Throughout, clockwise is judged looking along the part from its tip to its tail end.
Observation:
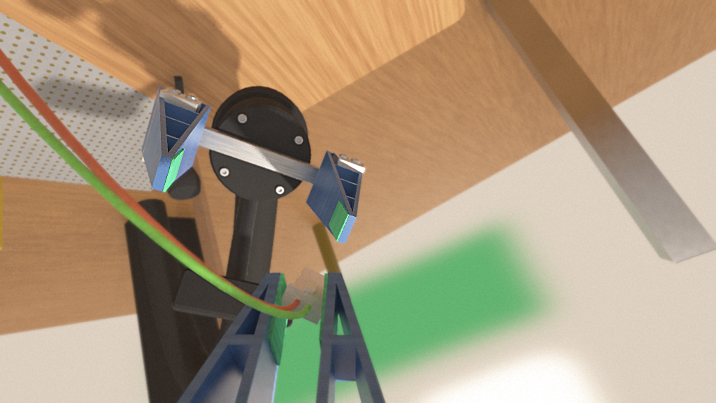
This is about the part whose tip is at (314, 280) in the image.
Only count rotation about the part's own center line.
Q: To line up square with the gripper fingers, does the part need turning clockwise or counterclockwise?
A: Clockwise
